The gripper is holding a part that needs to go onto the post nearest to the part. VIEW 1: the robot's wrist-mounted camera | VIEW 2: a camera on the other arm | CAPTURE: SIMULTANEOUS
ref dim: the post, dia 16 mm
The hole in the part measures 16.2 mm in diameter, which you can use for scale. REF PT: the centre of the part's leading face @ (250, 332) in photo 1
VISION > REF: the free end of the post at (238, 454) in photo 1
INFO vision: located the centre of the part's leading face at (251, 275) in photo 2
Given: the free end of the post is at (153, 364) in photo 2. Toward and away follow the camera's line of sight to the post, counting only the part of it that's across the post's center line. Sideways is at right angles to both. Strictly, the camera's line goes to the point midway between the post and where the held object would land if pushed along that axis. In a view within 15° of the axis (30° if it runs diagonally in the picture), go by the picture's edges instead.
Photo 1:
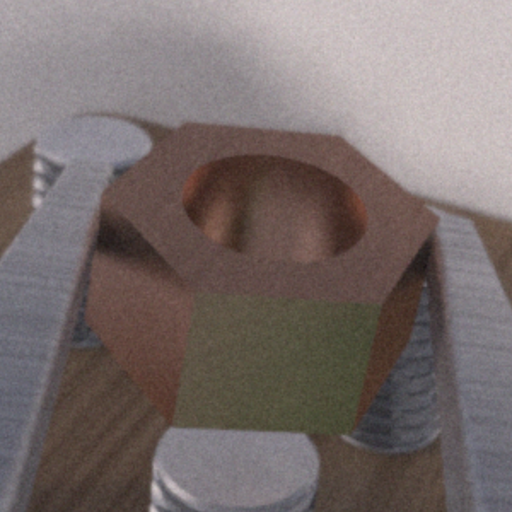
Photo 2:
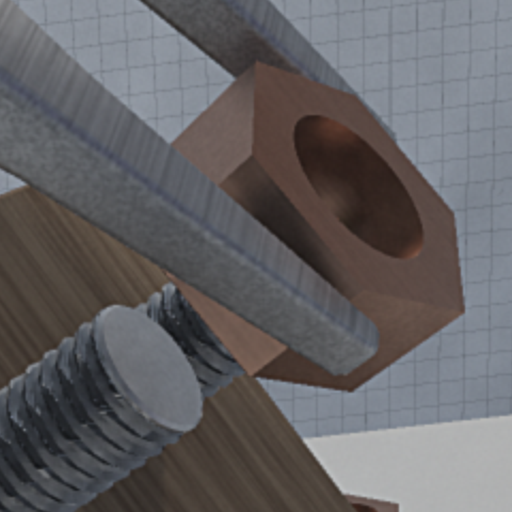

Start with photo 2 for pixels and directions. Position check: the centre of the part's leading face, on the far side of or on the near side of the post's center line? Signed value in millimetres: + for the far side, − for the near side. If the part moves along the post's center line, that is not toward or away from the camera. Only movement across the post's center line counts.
-1
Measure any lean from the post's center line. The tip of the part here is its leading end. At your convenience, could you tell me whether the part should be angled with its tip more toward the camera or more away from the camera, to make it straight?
Toward
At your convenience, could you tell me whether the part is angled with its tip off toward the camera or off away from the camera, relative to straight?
Away
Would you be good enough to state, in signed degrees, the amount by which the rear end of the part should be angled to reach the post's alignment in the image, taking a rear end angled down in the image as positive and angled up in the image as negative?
+2.7°
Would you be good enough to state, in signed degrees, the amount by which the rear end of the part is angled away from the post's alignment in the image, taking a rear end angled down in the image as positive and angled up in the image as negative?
-2.7°
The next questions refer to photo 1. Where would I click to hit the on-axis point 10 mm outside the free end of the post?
(247, 362)
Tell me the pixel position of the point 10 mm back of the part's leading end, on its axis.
(268, 239)
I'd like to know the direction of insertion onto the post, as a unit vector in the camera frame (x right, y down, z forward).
[-0.11, 0.95, 0.30]
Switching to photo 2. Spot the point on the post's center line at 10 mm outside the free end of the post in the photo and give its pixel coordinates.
(228, 309)
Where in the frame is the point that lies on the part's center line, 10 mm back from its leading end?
(329, 210)
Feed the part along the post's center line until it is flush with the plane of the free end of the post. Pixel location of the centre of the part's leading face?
(143, 355)
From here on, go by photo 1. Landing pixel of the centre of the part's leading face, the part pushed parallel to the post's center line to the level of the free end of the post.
(237, 464)
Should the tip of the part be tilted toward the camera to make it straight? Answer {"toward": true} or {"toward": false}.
{"toward": true}
